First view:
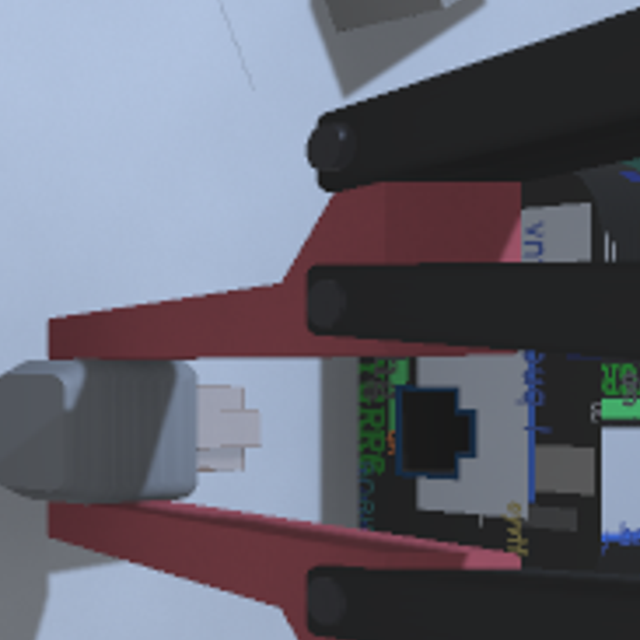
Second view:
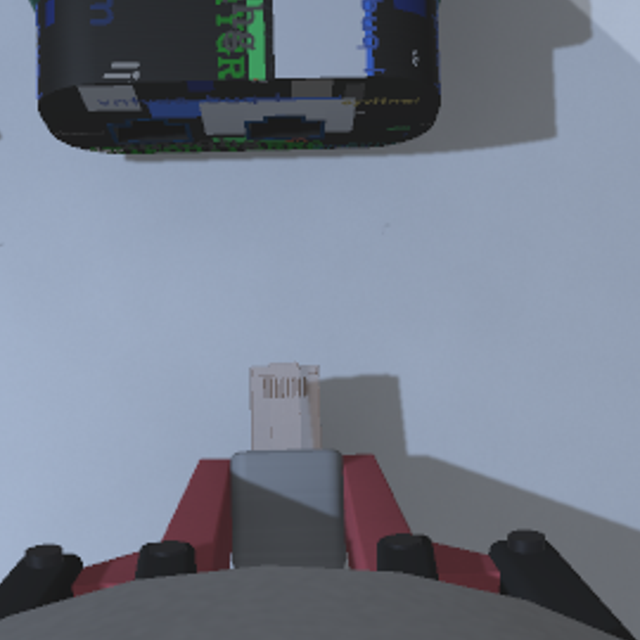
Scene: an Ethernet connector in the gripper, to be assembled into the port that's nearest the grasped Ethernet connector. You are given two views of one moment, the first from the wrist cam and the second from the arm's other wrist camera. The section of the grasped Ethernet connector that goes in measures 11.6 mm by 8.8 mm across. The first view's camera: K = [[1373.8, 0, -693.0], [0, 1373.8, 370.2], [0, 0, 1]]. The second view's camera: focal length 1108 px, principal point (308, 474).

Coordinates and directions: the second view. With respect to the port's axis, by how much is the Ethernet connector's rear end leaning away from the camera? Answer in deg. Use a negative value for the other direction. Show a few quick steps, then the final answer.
If it were straight, the Ethernet connector would be seen about 81° from end-on
It's seen about 75° from end-on
Its rear end leans 81 - 75 = 6° closer to the camera, so its tip points farther from the camera
So: -6

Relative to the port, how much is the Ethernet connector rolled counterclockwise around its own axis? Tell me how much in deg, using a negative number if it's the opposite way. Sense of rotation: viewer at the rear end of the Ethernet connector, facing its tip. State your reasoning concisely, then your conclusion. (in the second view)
Across its tip, its midline runs from (250, 371) to (318, 369)
Matched to the port, that would run from (250, 371) to (318, 369)
So it's rolled about 0°
So: 0
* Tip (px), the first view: (220, 426)
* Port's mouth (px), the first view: (427, 431)
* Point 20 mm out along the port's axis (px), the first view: (332, 433)
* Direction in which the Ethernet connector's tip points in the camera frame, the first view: [0.91, 0.00, 0.42]
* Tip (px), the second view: (284, 370)
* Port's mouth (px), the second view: (285, 129)
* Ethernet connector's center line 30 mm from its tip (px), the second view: (289, 545)
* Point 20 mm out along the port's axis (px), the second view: (288, 243)
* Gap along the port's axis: 41.9 mm
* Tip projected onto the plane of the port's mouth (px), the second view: (277, 130)
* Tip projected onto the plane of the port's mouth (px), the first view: (425, 423)
